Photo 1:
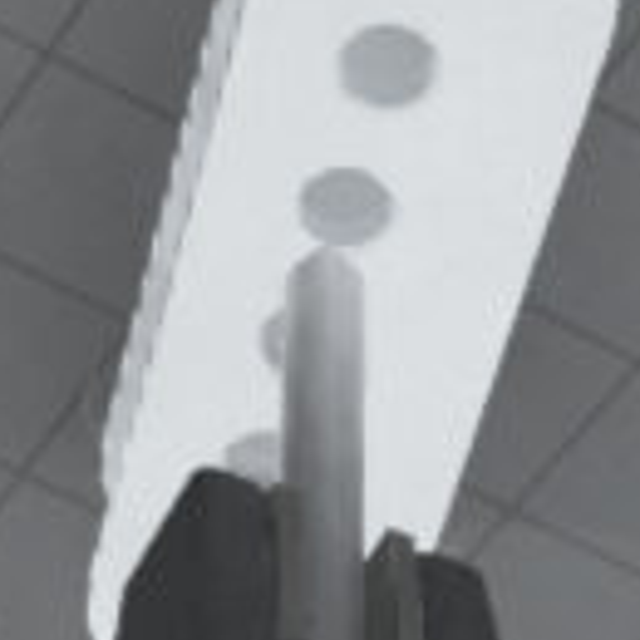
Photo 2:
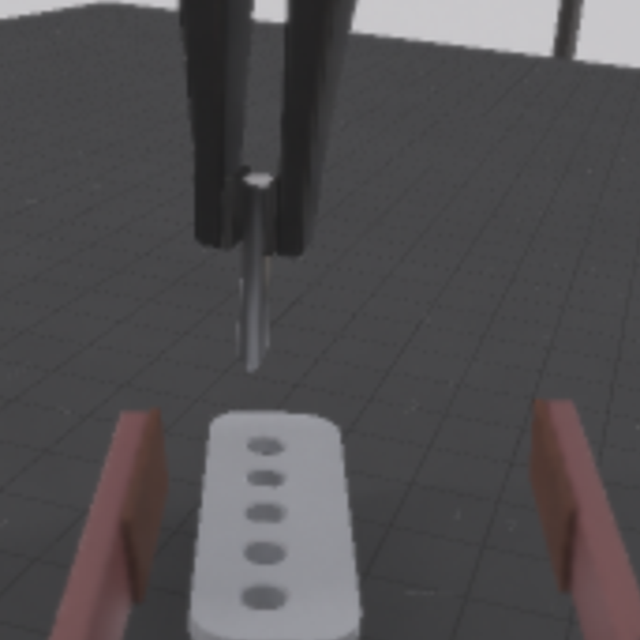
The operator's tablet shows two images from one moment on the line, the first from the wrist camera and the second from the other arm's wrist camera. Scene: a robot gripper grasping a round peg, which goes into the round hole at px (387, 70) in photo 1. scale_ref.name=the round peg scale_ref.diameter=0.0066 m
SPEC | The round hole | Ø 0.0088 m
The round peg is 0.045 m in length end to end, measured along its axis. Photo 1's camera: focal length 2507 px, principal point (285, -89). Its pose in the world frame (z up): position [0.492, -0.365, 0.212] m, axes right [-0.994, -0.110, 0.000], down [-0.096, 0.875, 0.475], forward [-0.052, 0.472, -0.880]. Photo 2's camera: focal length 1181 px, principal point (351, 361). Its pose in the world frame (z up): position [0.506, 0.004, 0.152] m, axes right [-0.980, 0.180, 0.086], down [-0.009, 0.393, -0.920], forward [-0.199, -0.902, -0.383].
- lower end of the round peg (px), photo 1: (325, 254)
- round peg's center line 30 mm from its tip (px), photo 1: (319, 532)
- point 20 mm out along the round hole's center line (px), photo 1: (395, 200)
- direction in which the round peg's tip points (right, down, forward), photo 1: [0.03, -0.56, 0.83]
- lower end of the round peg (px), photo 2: (251, 368)
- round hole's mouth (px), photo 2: (265, 445)
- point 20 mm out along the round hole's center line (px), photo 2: (270, 368)
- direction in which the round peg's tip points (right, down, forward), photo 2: [-0.09, 0.88, 0.47]
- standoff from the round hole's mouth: 22 mm
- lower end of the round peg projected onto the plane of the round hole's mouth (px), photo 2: (246, 454)
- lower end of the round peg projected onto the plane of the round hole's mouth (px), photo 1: (322, 108)

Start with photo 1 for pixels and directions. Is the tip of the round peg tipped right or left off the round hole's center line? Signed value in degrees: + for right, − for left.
+2

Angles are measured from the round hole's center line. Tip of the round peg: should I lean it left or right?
Left.

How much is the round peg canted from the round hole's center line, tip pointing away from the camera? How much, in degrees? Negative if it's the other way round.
-5

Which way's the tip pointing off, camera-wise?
Toward the camera.

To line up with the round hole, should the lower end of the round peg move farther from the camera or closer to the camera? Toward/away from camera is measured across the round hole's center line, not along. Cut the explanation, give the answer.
closer

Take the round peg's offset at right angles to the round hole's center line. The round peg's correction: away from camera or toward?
Toward the camera.

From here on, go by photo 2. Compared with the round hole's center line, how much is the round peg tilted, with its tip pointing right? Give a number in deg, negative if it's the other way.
0
